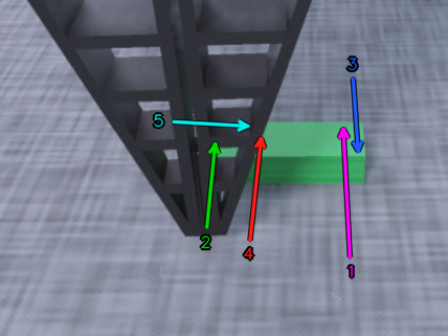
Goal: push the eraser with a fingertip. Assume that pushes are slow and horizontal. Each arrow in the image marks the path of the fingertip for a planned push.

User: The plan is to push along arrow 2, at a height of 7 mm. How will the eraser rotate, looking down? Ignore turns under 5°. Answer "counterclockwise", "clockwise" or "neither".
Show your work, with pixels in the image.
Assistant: The push goes from (206, 227) to (215, 144).
In the image, it goes mostly up.
The center of mass is at (288, 151).
The push's line passes left of the center of mass.
Pushing up, left of the center of mass, turns it clockwise.
Answer: clockwise
